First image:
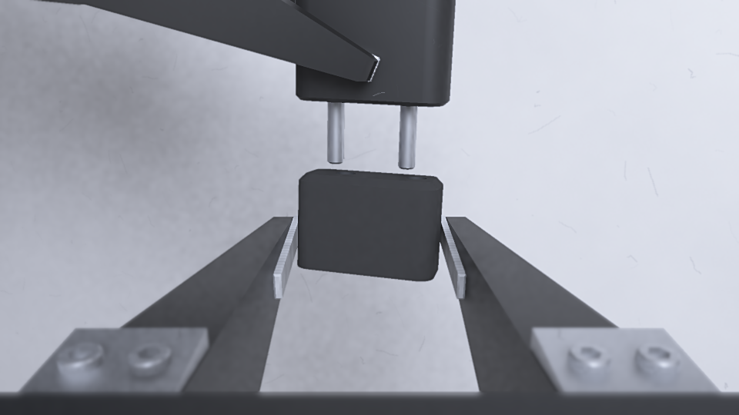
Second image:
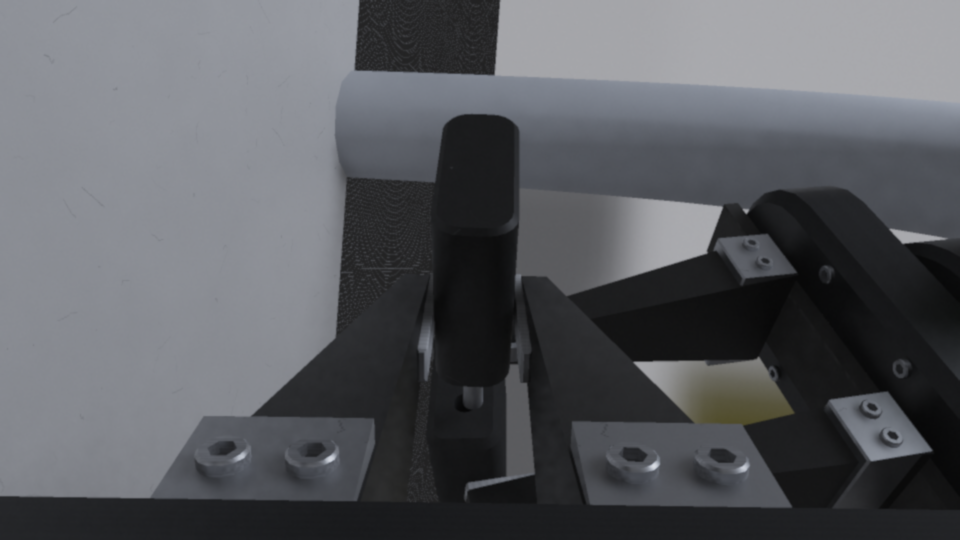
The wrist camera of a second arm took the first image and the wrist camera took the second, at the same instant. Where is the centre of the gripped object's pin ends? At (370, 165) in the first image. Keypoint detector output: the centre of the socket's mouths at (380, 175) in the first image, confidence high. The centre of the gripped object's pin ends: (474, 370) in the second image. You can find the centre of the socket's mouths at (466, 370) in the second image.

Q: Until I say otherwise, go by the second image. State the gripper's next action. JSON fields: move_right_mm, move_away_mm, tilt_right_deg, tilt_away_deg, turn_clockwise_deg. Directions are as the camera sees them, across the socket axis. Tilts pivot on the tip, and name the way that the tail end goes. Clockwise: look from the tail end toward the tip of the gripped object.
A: {"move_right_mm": -1.8, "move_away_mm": 2.6, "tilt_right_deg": -5, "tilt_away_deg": 0, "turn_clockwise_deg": -1}
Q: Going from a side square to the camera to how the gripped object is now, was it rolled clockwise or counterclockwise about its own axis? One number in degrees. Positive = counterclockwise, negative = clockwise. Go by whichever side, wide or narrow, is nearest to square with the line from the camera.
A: -2
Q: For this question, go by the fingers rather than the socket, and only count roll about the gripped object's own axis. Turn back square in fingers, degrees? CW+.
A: -2°
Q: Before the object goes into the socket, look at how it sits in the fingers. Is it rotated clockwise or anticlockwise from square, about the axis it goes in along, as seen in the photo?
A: It's rotated clockwise from square.
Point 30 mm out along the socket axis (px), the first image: (385, 58)
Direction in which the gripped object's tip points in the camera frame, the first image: [-0.02, 0.96, 0.27]
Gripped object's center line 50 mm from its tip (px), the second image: (477, 196)
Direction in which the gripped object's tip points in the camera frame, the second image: [-0.02, 0.75, 0.67]
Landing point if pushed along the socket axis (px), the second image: (475, 378)
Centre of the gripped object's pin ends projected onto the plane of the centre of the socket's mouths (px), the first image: (370, 176)
